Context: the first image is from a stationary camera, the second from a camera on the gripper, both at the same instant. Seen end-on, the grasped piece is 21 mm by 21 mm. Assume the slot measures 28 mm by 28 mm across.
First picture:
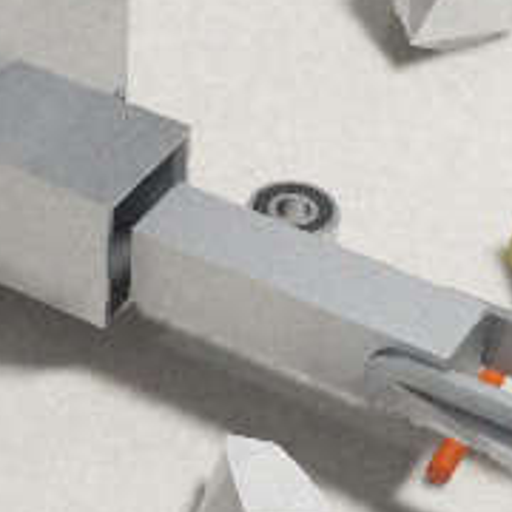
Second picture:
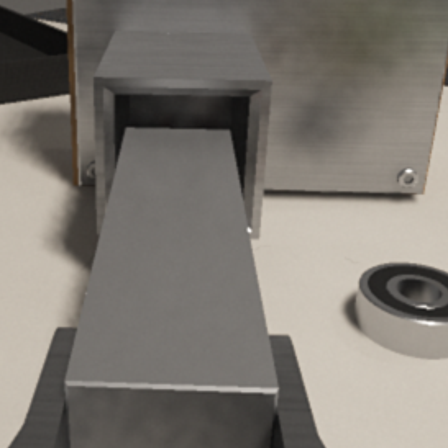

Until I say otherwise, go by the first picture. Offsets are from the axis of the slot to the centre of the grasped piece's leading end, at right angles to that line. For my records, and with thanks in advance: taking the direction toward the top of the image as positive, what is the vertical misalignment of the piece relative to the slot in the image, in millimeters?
-2 mm

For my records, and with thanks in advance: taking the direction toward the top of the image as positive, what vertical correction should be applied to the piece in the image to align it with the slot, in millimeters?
+2 mm

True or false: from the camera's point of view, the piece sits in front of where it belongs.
False

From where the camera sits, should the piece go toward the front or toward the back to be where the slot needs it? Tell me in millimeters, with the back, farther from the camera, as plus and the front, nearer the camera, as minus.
-1 mm
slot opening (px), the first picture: (148, 227)
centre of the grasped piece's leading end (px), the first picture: (153, 239)
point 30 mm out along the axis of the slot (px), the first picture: (261, 273)
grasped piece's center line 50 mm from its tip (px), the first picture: (345, 319)
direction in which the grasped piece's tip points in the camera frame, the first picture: [-0.86, -0.32, 0.40]
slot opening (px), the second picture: (180, 161)
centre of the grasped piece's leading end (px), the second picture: (176, 176)
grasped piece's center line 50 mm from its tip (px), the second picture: (173, 309)
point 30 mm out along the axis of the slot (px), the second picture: (179, 225)
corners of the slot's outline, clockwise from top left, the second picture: (112, 96), (251, 99), (242, 223), (114, 219)
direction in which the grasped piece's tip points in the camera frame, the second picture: [0.04, -0.39, 0.92]
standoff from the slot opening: 2 mm
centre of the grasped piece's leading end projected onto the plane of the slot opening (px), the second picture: (176, 172)
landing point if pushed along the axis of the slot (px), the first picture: (146, 236)

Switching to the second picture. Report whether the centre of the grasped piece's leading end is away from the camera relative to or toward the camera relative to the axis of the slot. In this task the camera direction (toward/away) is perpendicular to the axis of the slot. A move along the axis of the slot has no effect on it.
away

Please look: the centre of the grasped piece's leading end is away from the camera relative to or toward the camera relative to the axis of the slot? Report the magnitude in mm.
away, 2 mm
